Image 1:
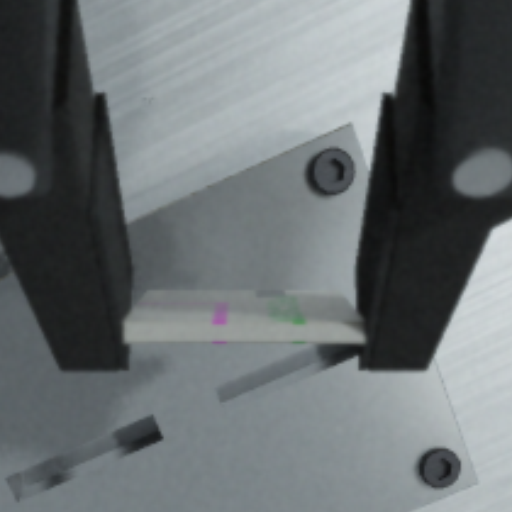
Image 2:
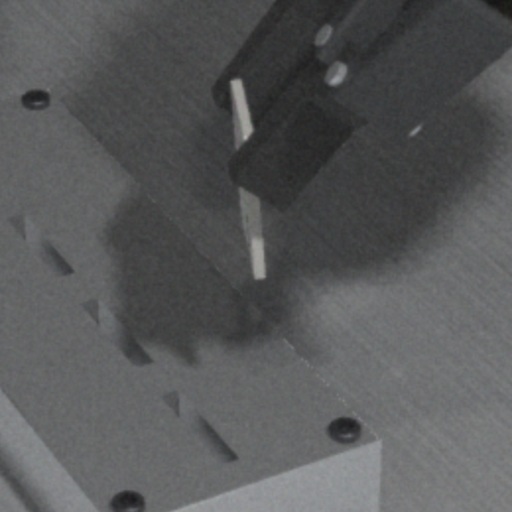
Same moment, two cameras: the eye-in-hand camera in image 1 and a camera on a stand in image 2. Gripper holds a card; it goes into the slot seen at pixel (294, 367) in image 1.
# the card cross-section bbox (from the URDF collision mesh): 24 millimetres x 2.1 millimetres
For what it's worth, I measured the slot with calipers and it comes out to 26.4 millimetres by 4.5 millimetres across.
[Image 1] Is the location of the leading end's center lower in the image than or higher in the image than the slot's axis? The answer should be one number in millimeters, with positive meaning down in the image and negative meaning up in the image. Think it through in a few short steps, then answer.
Leading end at [243, 298], slot at [294, 367]
Gap along the axis ≈ 36.1 mm
Pushed straight in, it lands at [228, 290]
Its miss has a component of 78.1 px up in the image
Scale that way ≈ 6.46 px/mm
Offset = 78.1 / 6.46 = 12.1 mm
=> -12.1
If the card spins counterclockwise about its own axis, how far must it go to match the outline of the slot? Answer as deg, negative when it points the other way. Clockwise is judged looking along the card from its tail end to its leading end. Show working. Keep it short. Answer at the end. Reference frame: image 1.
Across its leading end, its midline runs from [148, 298] to [338, 298]
Matched to the slot, that would run from [156, 335] to [332, 259]
So it's rolled about 23° clockwise
=> 23
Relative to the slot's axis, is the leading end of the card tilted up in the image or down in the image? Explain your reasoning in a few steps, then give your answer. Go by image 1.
Leading end at [243, 298]
30 mm back along its center line: [243, 330]
If it were straight, that would be at [264, 308]
The difference has a component of 21.9 px down in the image
At about 10.28 px/mm, that's 21.9 / 10.28 = 2.1 mm
Its tail end leans asin(2.1 / 30) = 4° that way, so its leading end points up in the image
=> Up
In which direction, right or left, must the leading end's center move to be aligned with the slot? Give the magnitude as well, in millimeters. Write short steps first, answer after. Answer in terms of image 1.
Leading end at [243, 298], slot at [294, 367]
Gap along the axis ≈ 36.1 mm
Pushed straight in, it lands at [228, 290]
Its miss has a component of 67.0 px left
Scale that way ≈ 6.25 px/mm
Offset = 67.0 / 6.25 = 10.7 mm
=> Right, 10.7 mm
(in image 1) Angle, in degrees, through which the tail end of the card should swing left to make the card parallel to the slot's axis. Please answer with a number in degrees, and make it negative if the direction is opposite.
-4
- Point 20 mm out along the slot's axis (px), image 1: [310, 381]
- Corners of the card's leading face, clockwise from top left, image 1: [148, 289], [339, 289], [338, 306], [148, 306]
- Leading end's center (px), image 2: [253, 248]
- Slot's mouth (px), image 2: [199, 426]
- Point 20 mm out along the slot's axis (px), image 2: [198, 348]
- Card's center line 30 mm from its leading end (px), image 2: [242, 116]
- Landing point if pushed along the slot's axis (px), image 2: [251, 391]
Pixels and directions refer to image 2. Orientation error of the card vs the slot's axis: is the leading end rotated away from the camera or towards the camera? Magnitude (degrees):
Towards, 3 degrees
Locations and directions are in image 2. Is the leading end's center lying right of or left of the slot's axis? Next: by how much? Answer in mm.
Right, 10.9 mm
